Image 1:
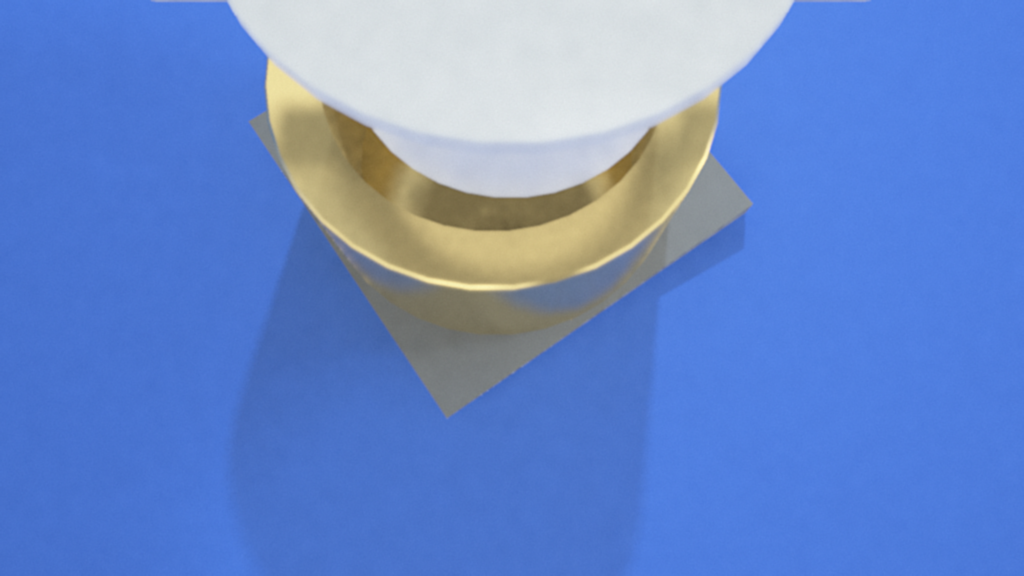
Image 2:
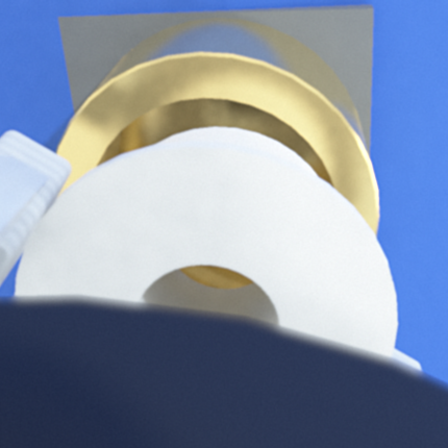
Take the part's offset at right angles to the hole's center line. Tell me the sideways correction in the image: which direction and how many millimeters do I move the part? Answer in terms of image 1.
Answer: Left, 2.1 mm
